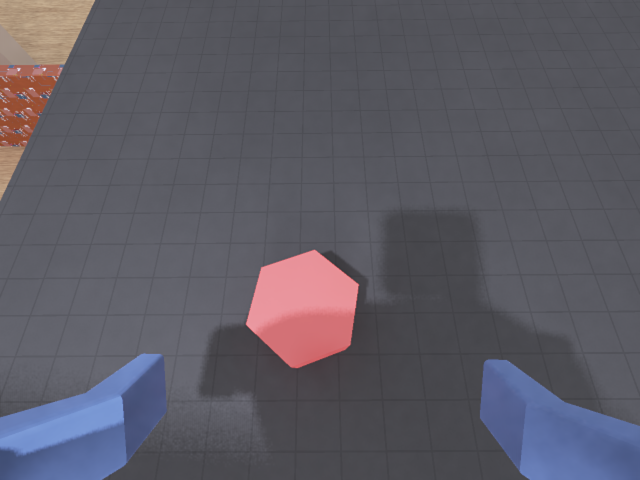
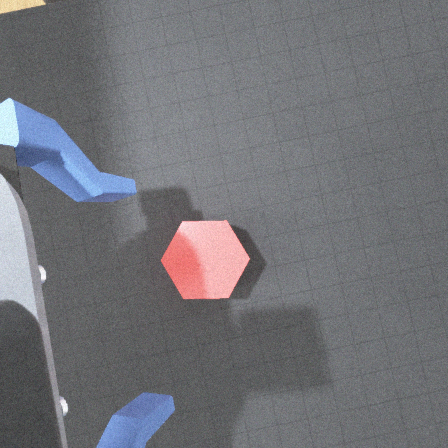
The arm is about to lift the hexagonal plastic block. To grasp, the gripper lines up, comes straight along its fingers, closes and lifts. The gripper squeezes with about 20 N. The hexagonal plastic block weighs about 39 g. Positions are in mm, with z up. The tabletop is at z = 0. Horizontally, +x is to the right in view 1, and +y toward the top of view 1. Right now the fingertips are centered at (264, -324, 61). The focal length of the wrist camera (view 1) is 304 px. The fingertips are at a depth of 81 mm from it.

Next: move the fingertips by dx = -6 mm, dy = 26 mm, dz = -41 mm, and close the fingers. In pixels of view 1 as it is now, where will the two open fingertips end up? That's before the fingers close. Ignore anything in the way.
(208, 312) and (406, 315)

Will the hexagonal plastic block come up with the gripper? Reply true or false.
true
